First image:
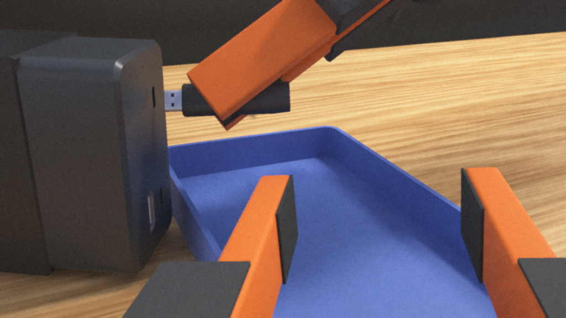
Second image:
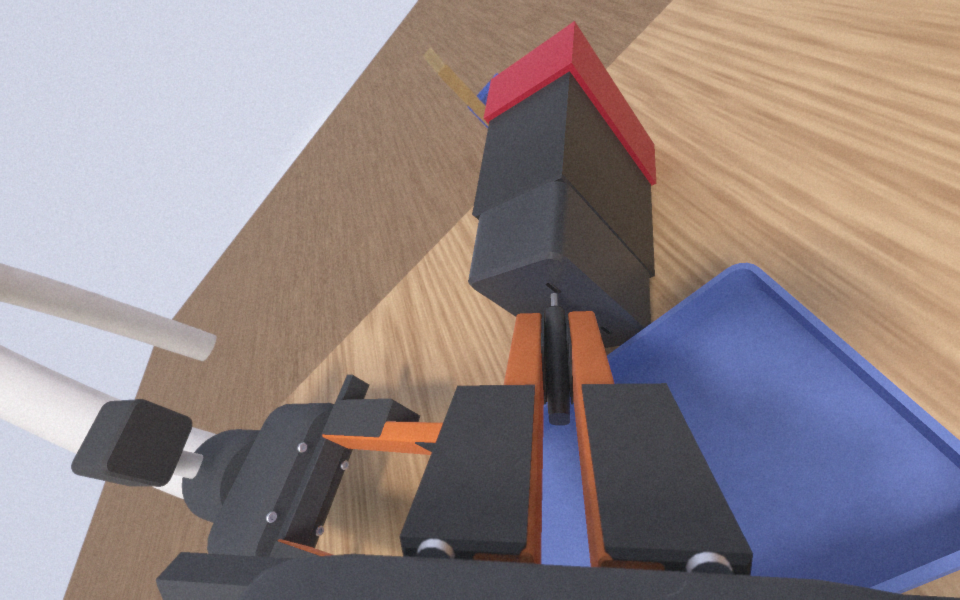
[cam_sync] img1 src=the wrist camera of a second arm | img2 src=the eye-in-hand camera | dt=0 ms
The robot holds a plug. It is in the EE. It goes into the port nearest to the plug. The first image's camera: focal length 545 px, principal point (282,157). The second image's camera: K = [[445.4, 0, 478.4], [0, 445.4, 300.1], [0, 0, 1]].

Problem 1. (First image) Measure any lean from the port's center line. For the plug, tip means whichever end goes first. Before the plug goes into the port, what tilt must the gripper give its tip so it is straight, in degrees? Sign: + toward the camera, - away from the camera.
-7°
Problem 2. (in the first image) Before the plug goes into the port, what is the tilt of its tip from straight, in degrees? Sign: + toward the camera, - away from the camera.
+7°
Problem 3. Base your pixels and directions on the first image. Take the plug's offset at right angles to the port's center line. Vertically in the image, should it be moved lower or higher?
Higher
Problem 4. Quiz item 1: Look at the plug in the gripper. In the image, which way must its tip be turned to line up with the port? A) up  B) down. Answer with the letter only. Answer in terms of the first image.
A
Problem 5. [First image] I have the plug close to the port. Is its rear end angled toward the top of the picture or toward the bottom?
Top
